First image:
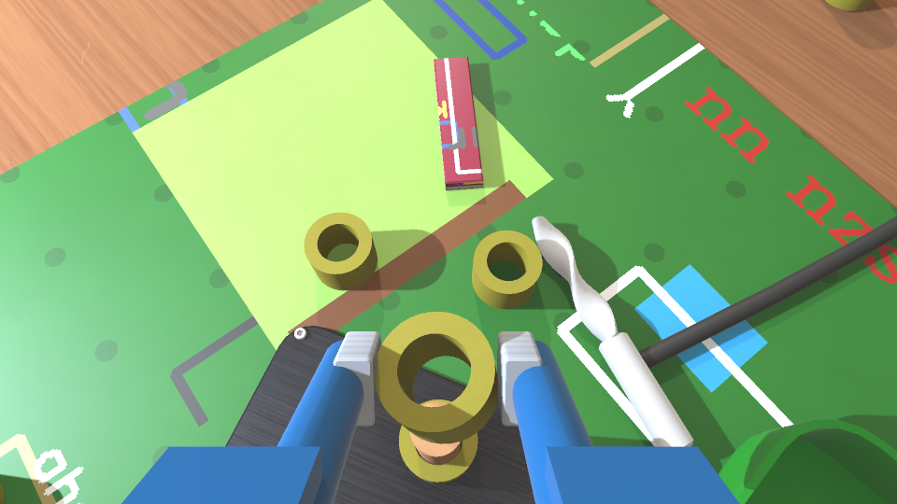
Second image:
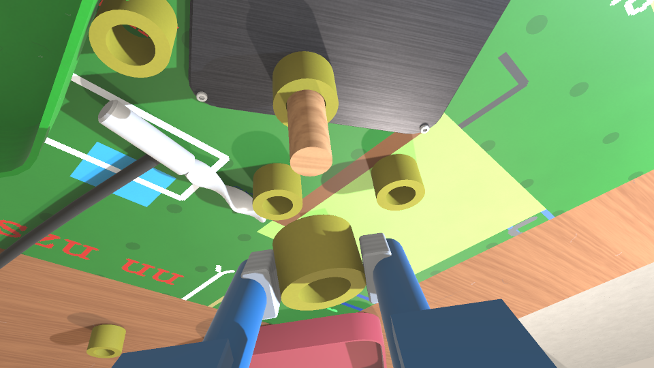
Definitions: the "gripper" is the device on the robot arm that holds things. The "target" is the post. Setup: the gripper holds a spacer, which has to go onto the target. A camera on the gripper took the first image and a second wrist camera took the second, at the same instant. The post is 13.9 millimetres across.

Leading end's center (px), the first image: (444, 388)
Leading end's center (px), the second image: (312, 238)
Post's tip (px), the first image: (436, 428)
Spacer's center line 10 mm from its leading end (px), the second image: (319, 267)
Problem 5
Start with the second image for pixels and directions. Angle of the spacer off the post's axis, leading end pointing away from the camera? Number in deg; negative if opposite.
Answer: -1
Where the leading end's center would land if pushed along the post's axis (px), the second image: (307, 175)
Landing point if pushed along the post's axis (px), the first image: (445, 405)
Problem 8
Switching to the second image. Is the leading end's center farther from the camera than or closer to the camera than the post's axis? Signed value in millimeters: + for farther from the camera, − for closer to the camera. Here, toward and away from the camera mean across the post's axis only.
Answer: 6
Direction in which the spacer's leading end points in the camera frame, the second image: [-0.22, -0.76, 0.61]
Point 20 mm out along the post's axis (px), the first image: (434, 418)
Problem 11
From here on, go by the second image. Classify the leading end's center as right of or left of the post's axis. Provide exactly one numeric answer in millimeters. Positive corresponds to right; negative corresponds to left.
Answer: -2
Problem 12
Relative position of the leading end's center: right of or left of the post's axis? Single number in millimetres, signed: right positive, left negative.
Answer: -2
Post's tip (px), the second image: (311, 162)
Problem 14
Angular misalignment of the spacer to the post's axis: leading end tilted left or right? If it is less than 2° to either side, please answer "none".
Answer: Left
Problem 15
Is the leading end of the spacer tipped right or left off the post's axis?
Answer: Left
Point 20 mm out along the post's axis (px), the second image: (316, 211)
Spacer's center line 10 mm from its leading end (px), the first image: (438, 377)
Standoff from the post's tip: 25 mm
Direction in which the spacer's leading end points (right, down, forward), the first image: [0.12, 0.42, 0.90]
